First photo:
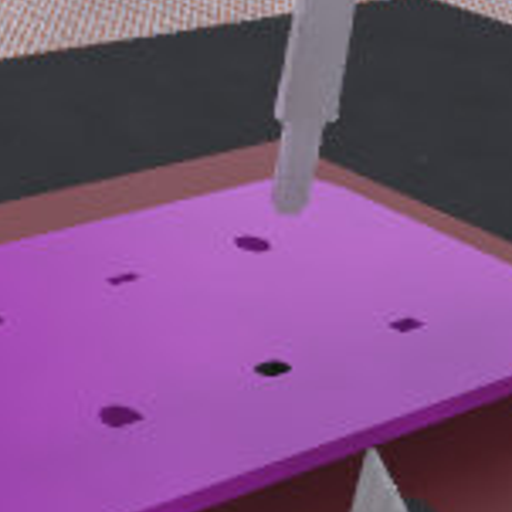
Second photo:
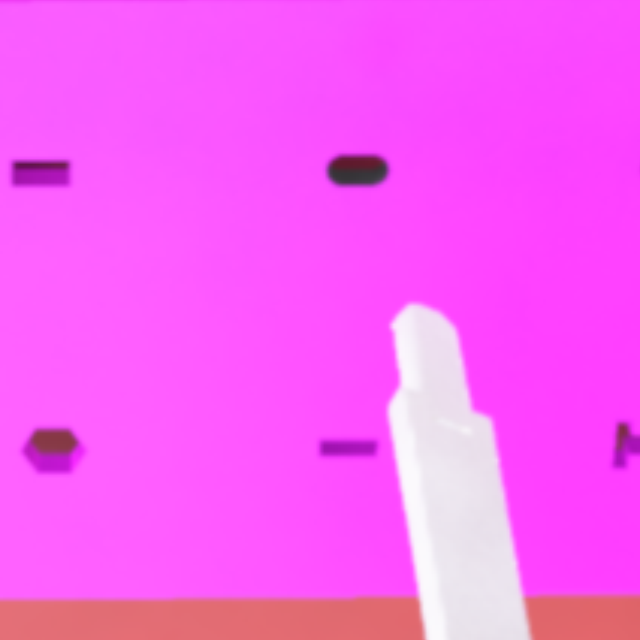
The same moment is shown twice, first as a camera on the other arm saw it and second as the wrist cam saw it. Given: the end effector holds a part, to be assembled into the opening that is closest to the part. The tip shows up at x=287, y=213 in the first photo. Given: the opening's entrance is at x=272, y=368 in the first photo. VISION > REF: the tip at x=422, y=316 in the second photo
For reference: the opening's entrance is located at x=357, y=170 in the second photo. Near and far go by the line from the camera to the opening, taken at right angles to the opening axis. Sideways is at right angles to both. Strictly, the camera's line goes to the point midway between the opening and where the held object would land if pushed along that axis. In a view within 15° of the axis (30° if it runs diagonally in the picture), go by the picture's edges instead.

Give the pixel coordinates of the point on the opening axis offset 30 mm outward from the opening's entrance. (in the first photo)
x=309, y=170
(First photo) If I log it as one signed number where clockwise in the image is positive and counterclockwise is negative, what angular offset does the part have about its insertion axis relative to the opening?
24.8°
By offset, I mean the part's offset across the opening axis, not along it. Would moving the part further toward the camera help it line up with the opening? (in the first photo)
No
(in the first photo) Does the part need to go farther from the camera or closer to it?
Farther from the camera, by 2.9 mm.
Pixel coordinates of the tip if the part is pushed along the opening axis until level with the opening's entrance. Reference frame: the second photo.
x=396, y=165
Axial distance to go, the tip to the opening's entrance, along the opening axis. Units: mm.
24.7 mm
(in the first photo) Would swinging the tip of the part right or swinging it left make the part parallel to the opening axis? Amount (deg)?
0.0°
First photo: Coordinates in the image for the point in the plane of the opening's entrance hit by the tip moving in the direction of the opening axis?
x=257, y=375
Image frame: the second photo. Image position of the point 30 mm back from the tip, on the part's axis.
x=464, y=555
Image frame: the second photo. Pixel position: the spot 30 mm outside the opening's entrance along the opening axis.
x=384, y=358
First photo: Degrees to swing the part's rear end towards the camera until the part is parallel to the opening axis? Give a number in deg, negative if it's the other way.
0.0
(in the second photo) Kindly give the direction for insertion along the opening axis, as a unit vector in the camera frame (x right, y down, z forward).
[0.00, -0.50, 0.86]
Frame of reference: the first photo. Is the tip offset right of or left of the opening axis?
left
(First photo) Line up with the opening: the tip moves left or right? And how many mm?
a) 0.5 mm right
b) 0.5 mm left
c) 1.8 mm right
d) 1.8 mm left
c
